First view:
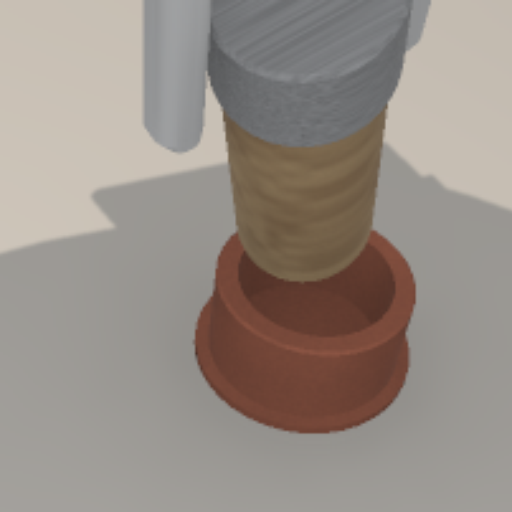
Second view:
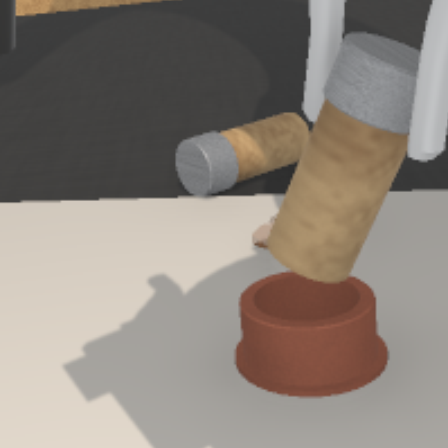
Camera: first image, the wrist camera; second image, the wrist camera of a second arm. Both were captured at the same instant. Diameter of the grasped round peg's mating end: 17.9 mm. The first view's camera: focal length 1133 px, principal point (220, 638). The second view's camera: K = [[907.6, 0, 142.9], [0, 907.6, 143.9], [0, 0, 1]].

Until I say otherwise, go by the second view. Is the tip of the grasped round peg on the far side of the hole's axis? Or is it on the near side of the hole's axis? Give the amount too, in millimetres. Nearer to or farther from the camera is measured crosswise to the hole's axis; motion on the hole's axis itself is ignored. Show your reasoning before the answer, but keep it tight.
The second view: tip at (308, 256), hole at (306, 296)
The first view: tip at (304, 216), hole at (316, 277)
Let g be the gap along the axis, d the offset away from the second view's camera, and s the offset to the right in the second view
s ≈ 1.0 mm
In the second view it looks 8.1 mm out along the axis: 0.9 g + 0.43 d = 8.1
In the first view it looks -3.3 mm across the axis (right is positive): 1.0 d + 0.05 s = -3.3
Solving: g = 10.6 mm, d = -3.4 mm
Final answer: Near side, 3.4 mm
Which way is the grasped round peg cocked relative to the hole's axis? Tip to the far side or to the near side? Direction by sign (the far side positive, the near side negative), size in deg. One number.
6
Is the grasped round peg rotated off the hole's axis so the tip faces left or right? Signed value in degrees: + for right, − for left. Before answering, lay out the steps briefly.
Tip at (308, 256)
30 mm back along its center line: (364, 127)
If it were straight, that would be at (298, 114)
The difference has a component of 64.8 px right
At about 5.28 px/mm, that's 64.8 / 5.28 = 12.3 mm
Its upper end leans asin(12.3 / 30) = 24° that way, so its tip points left
Final answer: -24
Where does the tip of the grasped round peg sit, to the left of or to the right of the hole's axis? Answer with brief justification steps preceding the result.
Tip at (308, 256), hole at (306, 296)
Gap along the axis ≈ 10.7 mm
Pushed straight in, it lands at (311, 303)
Its miss has a component of 4.8 px right
Scale that way ≈ 4.84 px/mm
Offset = 4.8 / 4.84 = 1.0 mm
Final answer: Right
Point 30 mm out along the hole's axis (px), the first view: (358, 80)
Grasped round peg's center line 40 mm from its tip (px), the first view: (304, 16)
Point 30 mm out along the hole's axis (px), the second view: (296, 161)
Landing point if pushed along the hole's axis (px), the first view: (292, 278)
